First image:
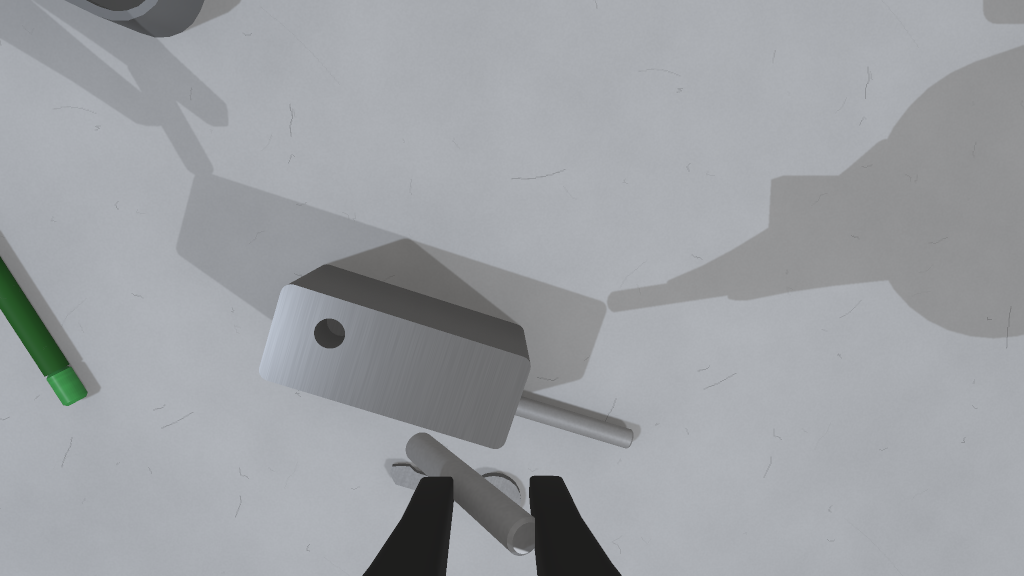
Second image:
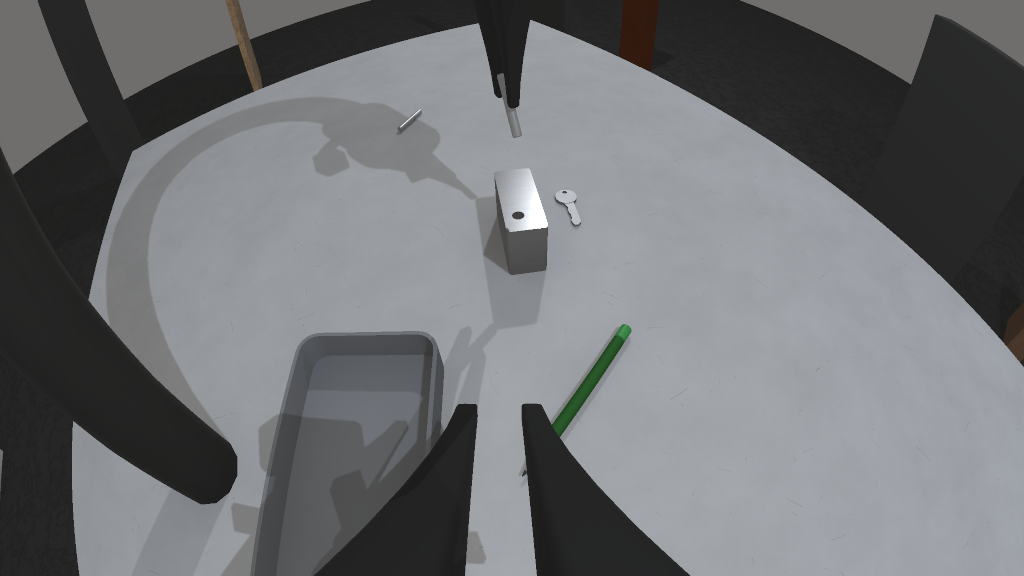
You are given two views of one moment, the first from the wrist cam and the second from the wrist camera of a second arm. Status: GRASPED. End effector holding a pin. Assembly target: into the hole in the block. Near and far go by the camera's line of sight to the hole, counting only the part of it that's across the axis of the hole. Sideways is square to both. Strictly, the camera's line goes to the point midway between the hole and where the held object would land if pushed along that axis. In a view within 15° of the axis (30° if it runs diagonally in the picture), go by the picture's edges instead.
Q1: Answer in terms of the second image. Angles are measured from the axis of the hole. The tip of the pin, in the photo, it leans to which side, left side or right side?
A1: right
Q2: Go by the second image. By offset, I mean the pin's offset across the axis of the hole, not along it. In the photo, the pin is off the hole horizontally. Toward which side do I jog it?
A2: The left side
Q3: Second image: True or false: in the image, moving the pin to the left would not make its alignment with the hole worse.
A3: True
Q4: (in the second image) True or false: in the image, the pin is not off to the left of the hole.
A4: True
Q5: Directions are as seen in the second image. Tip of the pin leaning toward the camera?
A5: Yes
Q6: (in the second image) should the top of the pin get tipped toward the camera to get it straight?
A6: yes
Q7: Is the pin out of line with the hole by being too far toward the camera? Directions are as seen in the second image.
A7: No
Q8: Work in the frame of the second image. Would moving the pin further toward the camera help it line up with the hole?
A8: Yes
